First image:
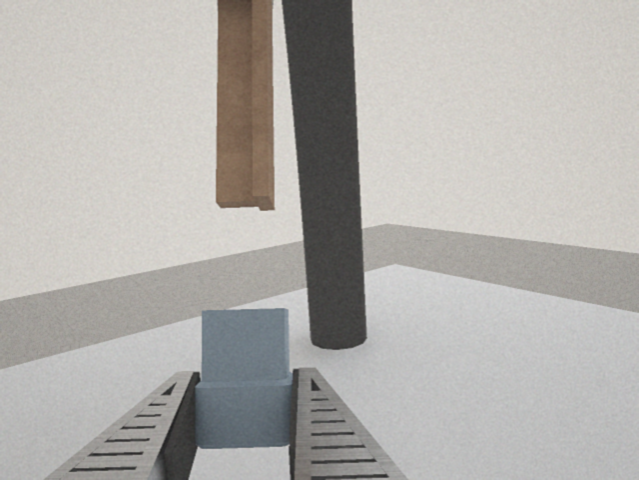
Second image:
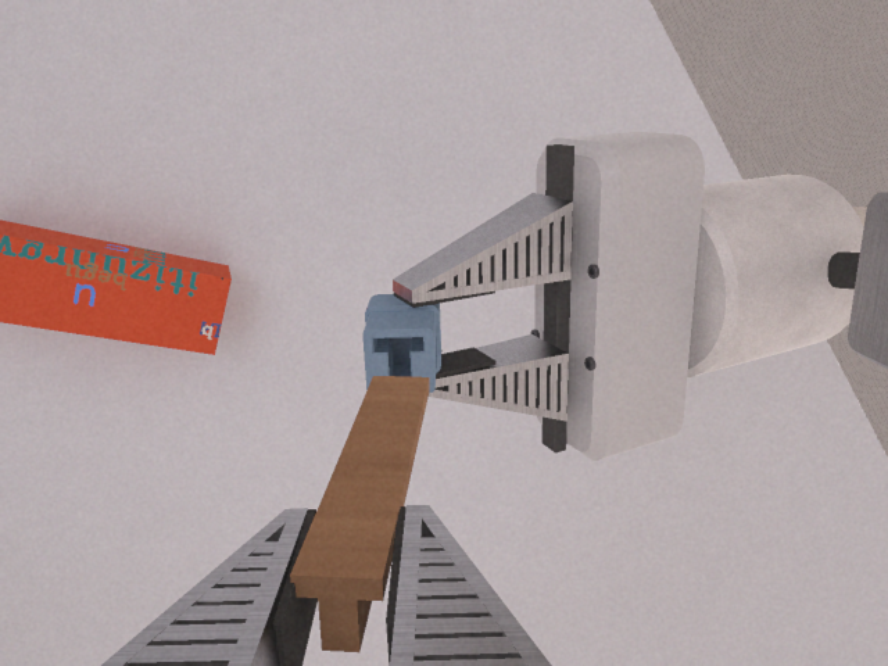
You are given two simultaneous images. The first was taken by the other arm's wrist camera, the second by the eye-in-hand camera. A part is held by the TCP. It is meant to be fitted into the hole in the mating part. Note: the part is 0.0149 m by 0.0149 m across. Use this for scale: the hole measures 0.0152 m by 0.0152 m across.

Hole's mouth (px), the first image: (247, 309)
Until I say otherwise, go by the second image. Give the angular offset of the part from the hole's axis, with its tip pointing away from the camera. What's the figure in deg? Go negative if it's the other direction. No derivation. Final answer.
-1
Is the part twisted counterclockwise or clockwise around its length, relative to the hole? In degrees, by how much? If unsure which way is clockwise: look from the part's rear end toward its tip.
Clockwise, 2°
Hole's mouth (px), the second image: (399, 361)
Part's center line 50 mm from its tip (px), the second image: (370, 506)
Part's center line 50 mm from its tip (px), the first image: (244, 40)
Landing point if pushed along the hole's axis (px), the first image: (245, 309)
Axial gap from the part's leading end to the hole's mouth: 29 mm
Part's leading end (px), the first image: (244, 204)
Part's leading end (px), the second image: (401, 402)
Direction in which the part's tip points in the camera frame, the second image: [0.07, -0.34, 0.94]
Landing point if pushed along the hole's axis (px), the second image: (407, 362)
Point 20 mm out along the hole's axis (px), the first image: (247, 237)
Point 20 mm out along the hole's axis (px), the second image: (394, 388)
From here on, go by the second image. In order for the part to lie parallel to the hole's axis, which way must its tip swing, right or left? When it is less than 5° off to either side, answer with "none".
none
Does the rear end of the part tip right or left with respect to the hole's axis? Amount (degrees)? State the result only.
Left, 3°
